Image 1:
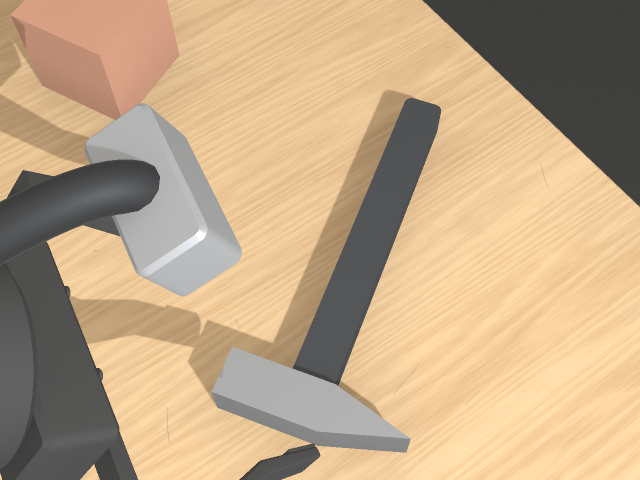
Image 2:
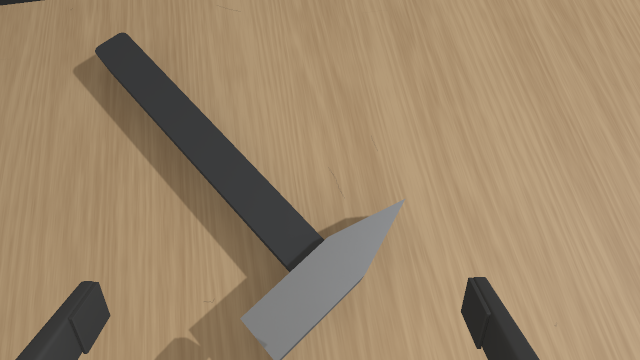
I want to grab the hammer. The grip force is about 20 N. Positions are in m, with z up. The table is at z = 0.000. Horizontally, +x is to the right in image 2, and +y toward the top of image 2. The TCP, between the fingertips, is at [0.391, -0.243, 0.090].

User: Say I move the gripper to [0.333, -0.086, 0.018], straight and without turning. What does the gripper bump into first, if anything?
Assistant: The hammer
